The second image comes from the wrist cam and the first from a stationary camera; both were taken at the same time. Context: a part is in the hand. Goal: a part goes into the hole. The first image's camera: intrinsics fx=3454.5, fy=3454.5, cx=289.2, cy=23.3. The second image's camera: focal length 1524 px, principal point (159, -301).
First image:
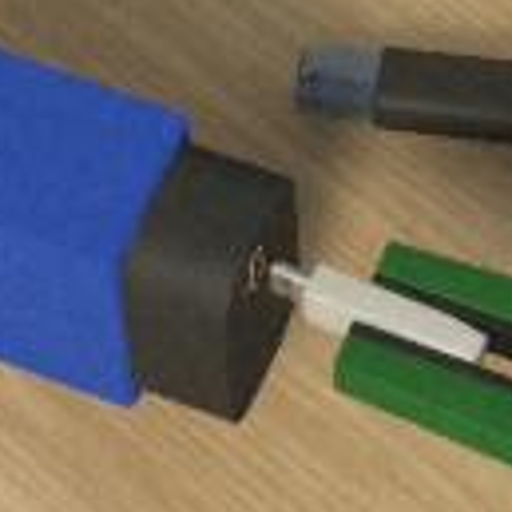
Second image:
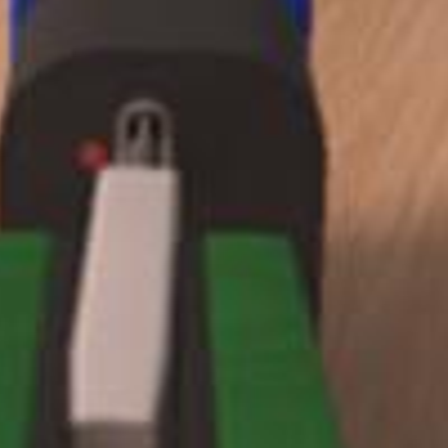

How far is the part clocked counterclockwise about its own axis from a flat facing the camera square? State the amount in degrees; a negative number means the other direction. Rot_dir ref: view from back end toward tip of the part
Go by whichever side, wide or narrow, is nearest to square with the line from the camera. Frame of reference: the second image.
+4
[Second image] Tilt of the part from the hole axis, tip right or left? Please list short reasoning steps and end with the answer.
Tip at (142, 180)
30 mm back along its center line: (120, 406)
If it were straight, that would be at (141, 407)
The difference has a component of 21.5 px left
At about 14.79 px/mm, that's 21.5 / 14.79 = 1.5 mm
Its back end leans asin(1.5 / 30) = 3° that way, so its tip points right
=> right
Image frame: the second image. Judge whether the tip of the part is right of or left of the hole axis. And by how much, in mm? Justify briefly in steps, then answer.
Tip at (142, 180), hole at (143, 155)
Gap along the axis ≈ 2.9 mm
Pushed straight in, it lands at (142, 163)
Its miss has a component of 0.9 px left
Scale that way ≈ 11.28 px/mm
Offset = 0.9 / 11.28 = 0.1 mm
=> 0.1 mm left
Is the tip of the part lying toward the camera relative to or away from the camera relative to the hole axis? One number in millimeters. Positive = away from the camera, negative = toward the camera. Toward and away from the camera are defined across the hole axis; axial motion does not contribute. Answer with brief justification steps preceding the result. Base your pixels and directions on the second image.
The second image: tip at (142, 180), hole at (143, 155)
The first image: tip at (273, 275), hole at (256, 267)
Let g be the gap along the axis, d the offset away from the second image's camera, and s the offset to the right in the second image
s ≈ -0.1 mm
In the second image it looks 2.0 mm out along the axis: 0.48 g + 0.88 d = 2.0
In the first image it looks 2.9 mm out along the axis: 0.98 g + 0.19 d + 0.09 s = 2.9
Solving: g = 2.8 mm, d = 0.7 mm
=> +0.7
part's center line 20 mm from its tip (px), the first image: (384, 320)
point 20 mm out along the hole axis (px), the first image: (370, 307)
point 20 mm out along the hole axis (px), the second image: (143, 286)
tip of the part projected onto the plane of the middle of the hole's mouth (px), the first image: (256, 269)
